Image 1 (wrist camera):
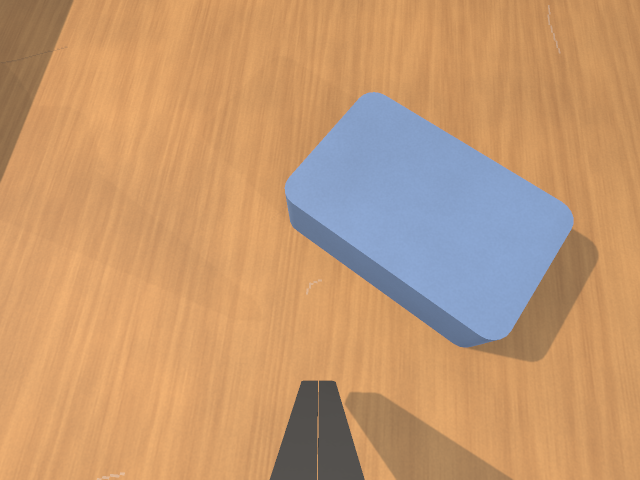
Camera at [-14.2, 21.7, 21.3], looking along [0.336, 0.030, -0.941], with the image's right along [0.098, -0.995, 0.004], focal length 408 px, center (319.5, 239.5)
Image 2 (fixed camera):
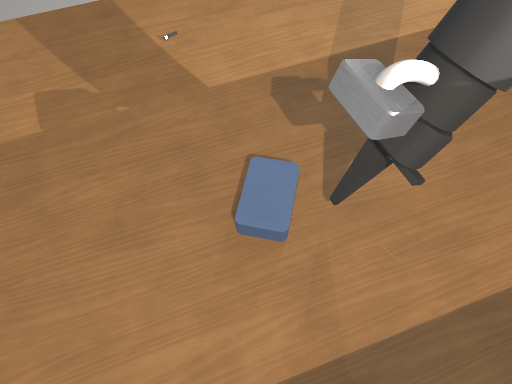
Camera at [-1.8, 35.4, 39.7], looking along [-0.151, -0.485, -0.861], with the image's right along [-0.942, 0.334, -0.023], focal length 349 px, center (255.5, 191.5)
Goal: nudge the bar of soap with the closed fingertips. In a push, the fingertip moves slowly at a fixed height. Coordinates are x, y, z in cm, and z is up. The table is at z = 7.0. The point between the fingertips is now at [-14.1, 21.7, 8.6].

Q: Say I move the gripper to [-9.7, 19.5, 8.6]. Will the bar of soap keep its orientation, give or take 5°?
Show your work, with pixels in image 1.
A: The push goes from [318, 385] to [398, 248].
In image 1, it goes mostly up.
The center of mass is at [418, 217]. Projected to the push's height, it's at [421, 212].
The push's line passes through the center of mass.
Pushing up, through the center of mass, slides it with almost no turn.
Answer: Yes
